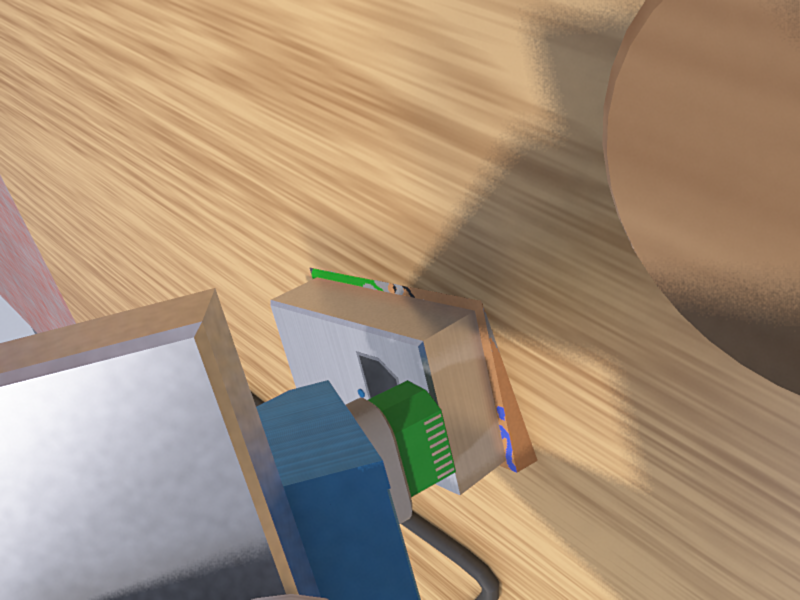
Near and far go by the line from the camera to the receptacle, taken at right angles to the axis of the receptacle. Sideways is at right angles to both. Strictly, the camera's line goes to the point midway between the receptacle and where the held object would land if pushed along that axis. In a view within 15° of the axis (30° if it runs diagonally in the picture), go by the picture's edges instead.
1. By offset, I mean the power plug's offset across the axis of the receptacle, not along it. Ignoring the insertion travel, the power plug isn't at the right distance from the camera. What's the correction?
Move it farther from the camera.
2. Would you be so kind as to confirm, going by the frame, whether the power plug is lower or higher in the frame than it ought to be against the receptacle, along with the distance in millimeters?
Lower, 10 mm
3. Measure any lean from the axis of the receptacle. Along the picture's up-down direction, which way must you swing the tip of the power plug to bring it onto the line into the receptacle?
Upward
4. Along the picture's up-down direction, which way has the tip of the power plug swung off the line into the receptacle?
Downward
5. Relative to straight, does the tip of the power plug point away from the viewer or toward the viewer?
toward
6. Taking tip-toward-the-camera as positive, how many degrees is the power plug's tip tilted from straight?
7 degrees
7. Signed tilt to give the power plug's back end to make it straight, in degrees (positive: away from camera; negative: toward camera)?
-7°
